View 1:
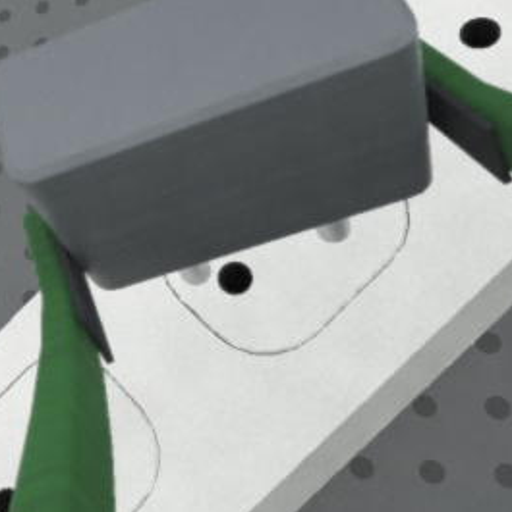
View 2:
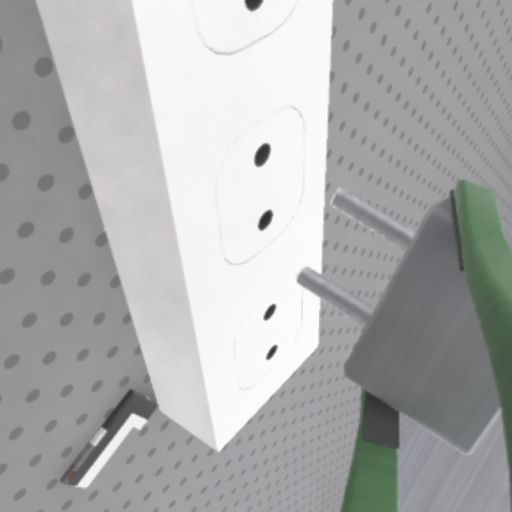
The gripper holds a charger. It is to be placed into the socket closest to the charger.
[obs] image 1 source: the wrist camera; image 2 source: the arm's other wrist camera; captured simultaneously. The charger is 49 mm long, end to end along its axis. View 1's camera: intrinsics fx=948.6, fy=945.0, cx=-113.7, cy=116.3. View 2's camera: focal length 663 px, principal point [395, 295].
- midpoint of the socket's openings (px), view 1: [277, 235]
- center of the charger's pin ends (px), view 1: [263, 251]
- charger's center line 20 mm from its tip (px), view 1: [235, 184]
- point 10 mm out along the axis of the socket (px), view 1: [261, 216]
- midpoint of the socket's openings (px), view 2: [264, 189]
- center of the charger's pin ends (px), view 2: [317, 235]
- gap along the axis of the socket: 0.0206 m
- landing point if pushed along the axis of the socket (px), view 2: [239, 191]
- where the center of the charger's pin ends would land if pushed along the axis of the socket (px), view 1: [295, 288]

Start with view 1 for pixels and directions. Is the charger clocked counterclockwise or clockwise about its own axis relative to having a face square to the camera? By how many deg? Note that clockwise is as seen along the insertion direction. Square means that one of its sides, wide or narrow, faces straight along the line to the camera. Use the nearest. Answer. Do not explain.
1° clockwise

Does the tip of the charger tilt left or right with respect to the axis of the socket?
left

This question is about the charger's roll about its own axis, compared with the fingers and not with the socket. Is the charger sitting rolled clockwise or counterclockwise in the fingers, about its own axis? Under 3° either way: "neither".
clockwise

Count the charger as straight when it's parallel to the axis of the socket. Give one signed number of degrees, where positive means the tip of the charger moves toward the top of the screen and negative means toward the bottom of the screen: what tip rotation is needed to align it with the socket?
8

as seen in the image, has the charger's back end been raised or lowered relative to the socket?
it's been raised.

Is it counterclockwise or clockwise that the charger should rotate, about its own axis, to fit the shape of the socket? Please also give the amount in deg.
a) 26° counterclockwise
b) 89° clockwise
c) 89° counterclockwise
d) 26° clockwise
a

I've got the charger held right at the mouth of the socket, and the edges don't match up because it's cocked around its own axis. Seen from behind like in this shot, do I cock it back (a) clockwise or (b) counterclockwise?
b

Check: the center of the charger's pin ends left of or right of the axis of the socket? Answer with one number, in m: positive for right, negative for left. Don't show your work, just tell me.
0.0012

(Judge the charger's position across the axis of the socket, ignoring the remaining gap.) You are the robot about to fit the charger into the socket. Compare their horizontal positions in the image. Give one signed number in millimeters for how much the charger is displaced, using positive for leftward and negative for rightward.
-1.2 mm

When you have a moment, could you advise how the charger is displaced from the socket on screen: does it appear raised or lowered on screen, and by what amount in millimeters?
Lowered, 8.9 mm
